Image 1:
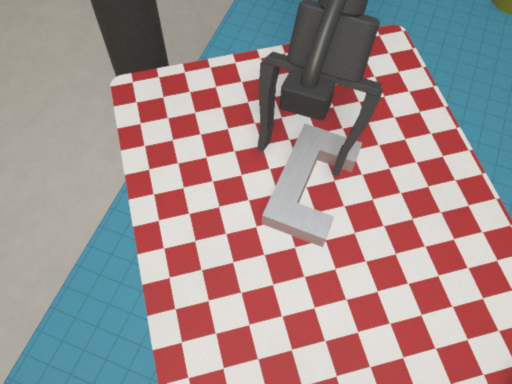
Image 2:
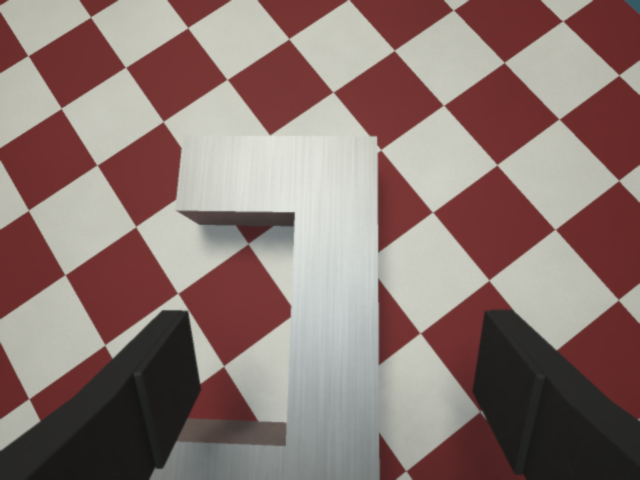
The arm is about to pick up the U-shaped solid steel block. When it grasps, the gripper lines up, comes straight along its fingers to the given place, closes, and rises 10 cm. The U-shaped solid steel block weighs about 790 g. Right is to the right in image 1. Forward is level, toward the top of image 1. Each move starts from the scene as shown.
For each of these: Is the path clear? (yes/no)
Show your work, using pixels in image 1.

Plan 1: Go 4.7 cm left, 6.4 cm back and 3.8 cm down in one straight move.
Path of the gripper's tip: [299, 158] to [252, 233]
Height above the table: 3.5 cm to -0.3 cm
After 4.2 cm, a finger hits the U-shaped solid steel block at [309, 207].
Answer: no

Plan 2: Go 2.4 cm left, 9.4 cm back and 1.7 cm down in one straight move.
Path of the gripper's tip: [299, 158] to [276, 253]
Height above the table: 3.5 cm to 1.8 cm
After 5.2 cm, a finger hits the U-shaped solid steel block at [326, 213].
Answer: no
